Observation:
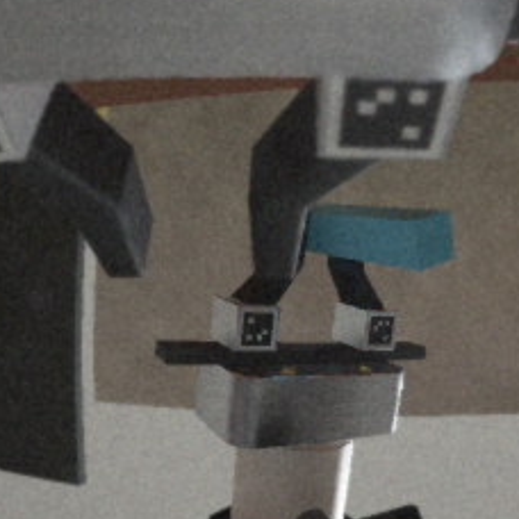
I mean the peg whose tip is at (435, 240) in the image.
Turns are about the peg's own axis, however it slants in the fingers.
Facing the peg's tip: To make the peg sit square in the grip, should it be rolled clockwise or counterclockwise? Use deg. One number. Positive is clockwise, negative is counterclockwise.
19
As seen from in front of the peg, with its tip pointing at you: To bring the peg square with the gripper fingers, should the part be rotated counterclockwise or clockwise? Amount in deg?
Clockwise, 19°
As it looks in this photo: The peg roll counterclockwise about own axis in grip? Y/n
Yes
